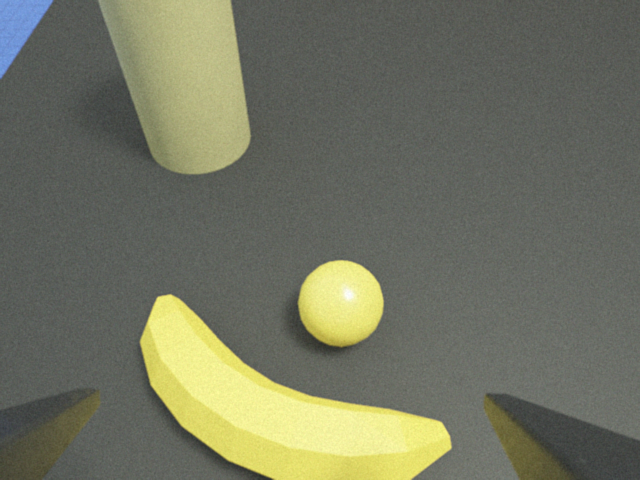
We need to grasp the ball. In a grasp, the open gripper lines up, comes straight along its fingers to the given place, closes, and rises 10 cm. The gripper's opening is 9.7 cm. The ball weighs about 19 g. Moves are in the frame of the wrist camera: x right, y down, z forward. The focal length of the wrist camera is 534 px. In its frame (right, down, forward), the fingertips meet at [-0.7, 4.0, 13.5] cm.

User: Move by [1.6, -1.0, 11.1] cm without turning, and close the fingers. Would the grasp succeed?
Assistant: Yes.

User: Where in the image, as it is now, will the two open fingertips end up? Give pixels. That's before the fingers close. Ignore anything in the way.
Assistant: [232, 304] and [443, 306]

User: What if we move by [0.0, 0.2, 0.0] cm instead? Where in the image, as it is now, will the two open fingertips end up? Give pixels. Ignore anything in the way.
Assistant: [100, 405] and [483, 410]

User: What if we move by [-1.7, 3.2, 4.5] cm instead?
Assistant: [103, 453] and [390, 457]
